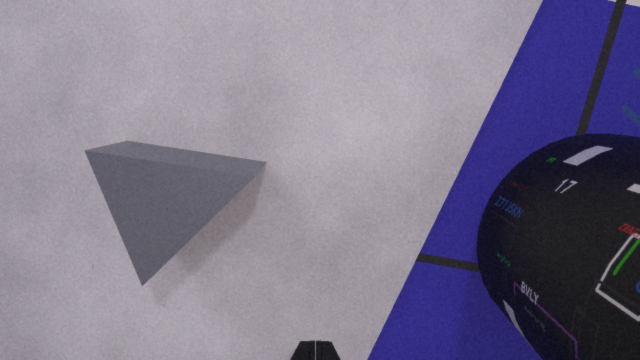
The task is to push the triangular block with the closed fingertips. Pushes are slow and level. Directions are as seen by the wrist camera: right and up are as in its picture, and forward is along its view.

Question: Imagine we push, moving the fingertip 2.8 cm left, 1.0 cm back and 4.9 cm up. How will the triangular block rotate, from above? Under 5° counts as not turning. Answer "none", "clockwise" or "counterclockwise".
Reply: counterclockwise

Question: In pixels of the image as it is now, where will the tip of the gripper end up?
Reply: [216, 187]

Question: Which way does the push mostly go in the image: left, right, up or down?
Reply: up
